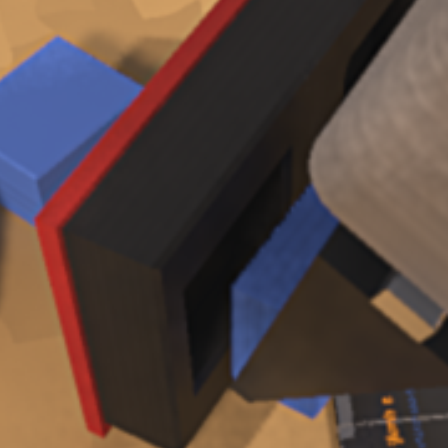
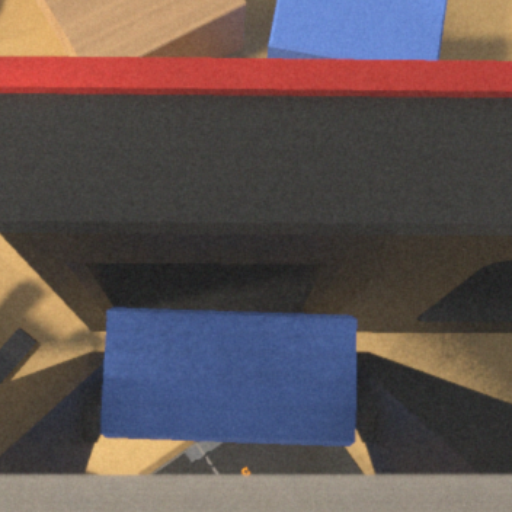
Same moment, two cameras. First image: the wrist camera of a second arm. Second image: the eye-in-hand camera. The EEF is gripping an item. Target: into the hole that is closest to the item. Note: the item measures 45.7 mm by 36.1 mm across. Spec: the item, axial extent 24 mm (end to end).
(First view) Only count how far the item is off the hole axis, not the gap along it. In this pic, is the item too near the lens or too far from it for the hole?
Too far

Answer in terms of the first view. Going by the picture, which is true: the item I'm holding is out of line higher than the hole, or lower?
higher

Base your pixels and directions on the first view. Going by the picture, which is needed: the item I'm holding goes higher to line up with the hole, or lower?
lower

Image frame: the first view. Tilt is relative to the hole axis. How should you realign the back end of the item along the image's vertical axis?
Tilt it up

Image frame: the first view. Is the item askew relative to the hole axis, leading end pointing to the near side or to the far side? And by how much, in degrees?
Near side, 1°

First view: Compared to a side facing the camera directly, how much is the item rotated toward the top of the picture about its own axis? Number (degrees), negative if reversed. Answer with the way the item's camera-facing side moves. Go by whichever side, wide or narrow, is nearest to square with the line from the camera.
35
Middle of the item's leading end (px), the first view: (280, 268)
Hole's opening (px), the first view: (242, 274)
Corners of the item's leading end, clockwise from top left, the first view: (330, 157), (321, 253), (232, 373), (232, 285)
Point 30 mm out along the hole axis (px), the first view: (352, 321)
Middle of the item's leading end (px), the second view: (231, 328)
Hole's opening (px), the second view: (206, 295)
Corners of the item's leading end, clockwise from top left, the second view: (112, 307), (351, 315), (322, 345), (140, 339)
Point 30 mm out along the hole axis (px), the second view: (205, 434)
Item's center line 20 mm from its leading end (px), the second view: (228, 423)
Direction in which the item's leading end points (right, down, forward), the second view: [0.03, -0.99, 0.12]
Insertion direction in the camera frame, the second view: [0.00, -0.99, 0.16]
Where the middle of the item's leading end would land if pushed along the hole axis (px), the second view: (231, 294)
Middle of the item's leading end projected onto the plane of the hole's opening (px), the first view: (252, 256)

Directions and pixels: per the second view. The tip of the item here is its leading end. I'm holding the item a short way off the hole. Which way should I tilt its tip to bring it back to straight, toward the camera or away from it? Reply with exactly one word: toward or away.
away

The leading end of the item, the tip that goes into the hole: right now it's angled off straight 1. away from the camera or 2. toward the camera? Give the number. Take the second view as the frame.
2
